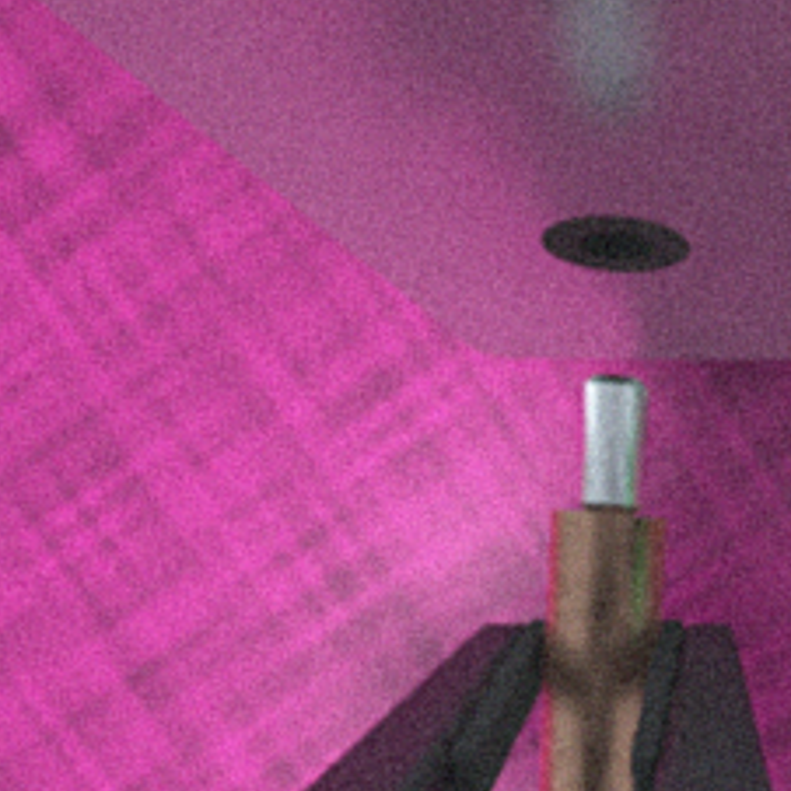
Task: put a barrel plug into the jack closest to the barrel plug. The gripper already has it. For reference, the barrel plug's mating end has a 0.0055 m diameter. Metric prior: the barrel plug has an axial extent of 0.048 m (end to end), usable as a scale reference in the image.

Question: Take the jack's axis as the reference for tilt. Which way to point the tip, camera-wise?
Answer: Away from the camera.

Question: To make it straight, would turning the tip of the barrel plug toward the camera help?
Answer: No

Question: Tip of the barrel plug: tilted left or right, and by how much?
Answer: Right by 4°

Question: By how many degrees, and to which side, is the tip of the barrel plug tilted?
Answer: 4° to the right
